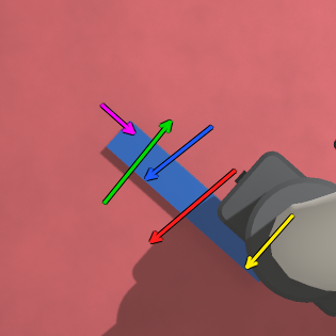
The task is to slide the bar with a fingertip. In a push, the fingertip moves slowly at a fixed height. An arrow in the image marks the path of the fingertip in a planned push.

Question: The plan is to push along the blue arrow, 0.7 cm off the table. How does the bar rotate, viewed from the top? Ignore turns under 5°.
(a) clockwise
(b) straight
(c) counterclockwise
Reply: c

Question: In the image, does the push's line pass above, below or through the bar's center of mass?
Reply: Above it

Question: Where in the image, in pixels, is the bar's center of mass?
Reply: [194, 200]

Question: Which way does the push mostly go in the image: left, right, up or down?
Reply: left

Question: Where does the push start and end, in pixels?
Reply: From [211, 127] to [147, 178]
